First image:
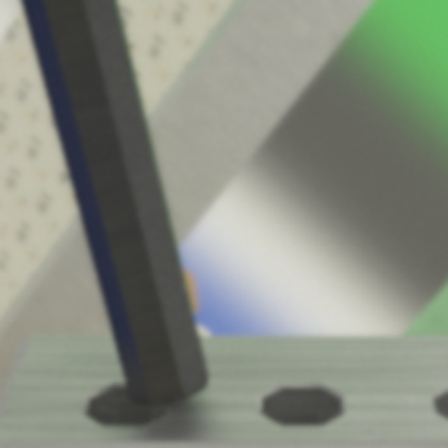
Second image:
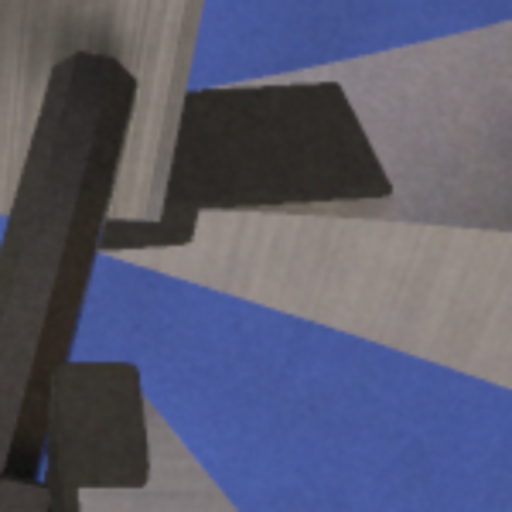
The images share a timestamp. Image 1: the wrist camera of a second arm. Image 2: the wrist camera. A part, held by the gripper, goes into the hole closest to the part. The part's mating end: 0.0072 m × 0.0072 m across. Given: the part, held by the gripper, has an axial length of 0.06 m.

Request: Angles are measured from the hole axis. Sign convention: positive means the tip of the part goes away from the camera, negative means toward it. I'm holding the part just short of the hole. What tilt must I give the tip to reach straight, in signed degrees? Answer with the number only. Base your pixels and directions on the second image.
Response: 9

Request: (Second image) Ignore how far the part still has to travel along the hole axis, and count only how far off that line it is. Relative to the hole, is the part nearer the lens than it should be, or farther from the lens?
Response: Nearer

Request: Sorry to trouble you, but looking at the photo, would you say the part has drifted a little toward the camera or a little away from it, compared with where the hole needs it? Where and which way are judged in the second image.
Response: toward

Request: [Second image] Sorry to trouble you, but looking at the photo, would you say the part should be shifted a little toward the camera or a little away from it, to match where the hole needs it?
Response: away

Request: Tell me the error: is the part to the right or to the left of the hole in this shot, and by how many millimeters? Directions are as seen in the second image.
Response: To the right, 0.9 millimeters

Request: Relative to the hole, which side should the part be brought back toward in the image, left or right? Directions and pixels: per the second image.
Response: Left

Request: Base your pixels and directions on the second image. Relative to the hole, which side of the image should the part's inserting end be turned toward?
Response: Left
